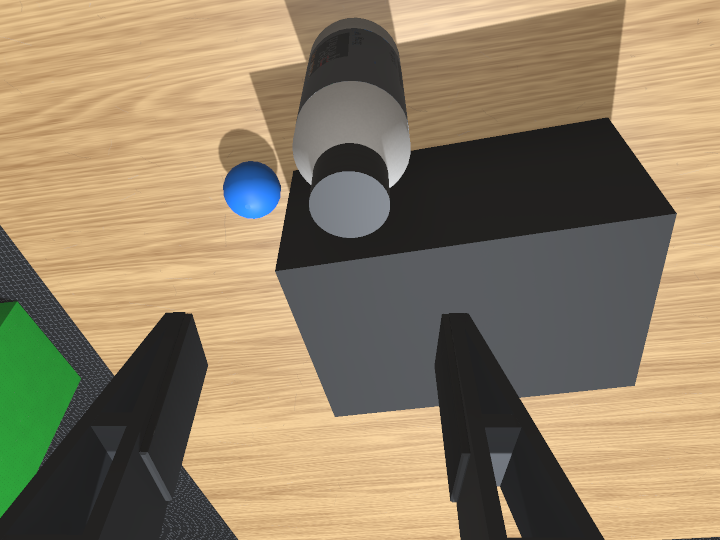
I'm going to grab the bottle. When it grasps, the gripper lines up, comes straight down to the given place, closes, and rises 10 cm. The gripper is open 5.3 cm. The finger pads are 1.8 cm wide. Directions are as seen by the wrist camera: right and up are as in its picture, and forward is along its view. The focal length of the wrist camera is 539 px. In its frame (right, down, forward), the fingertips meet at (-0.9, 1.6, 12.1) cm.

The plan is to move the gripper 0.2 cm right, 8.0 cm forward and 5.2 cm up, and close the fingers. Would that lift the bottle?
Yes
